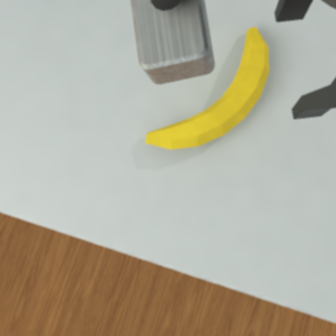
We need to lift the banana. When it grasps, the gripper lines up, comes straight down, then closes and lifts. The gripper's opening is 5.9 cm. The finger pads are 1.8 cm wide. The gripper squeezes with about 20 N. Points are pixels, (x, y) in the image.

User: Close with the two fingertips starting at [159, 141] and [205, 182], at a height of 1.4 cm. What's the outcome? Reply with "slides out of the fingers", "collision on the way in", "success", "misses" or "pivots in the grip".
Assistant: collision on the way in
